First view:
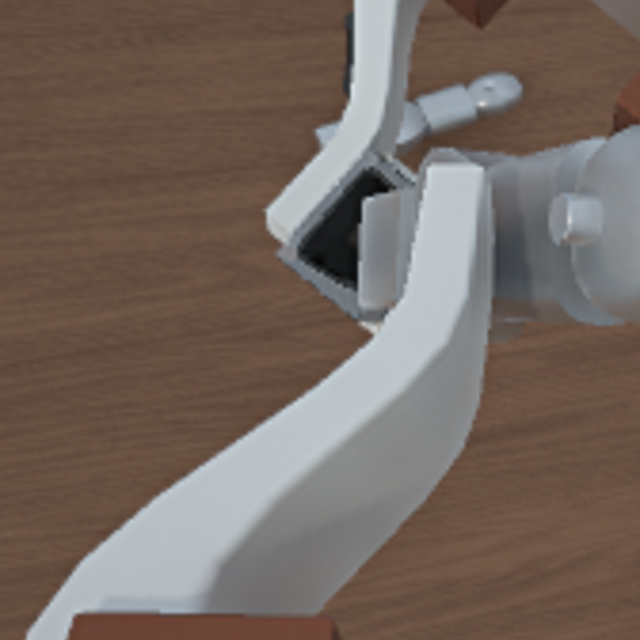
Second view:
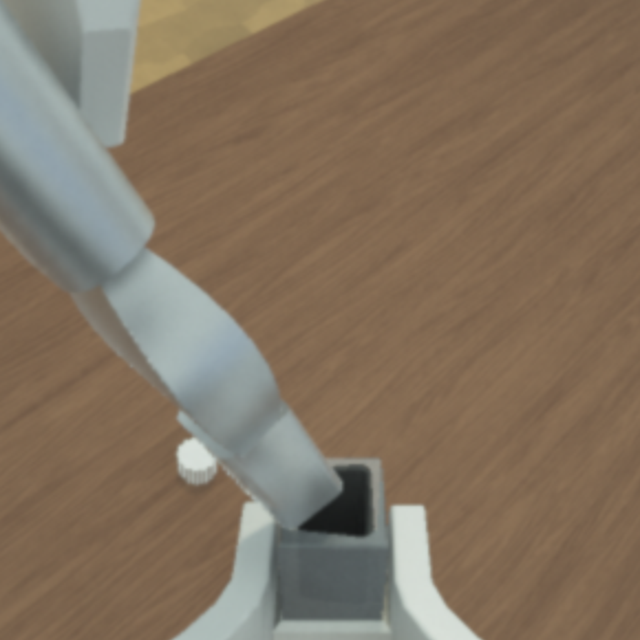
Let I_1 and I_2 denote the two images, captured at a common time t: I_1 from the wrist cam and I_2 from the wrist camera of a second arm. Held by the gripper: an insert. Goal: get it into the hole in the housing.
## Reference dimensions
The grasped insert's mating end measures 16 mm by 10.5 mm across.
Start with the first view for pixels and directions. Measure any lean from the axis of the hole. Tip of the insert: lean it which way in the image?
Right

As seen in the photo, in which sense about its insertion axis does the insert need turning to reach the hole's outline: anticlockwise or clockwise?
clockwise

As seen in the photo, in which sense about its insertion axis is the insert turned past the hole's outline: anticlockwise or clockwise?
anticlockwise

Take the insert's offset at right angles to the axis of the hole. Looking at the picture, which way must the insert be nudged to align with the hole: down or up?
Up

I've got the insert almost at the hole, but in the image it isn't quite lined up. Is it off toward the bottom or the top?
bottom

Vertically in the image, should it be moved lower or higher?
Higher

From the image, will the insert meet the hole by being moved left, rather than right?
Yes

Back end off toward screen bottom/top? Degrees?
Toward screen bottom, 3°

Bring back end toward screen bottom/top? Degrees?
Toward screen top, 3°
